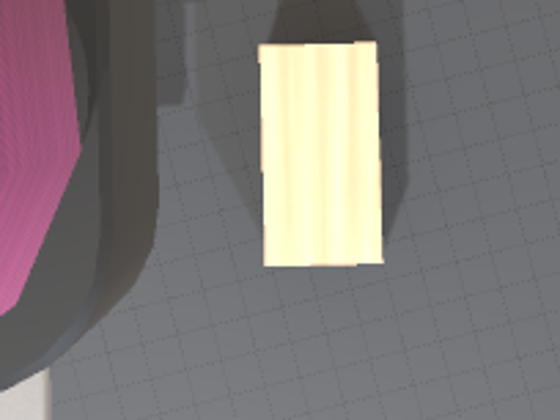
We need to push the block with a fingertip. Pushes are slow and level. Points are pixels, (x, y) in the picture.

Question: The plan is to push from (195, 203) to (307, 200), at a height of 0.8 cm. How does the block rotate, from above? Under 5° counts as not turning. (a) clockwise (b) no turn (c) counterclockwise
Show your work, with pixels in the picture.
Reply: In the picture, it goes mostly right.
The center of mass is at (322, 151).
The push's line passes below the center of mass.
Pushing right, below the center of mass, turns it counterclockwise.
Answer: c
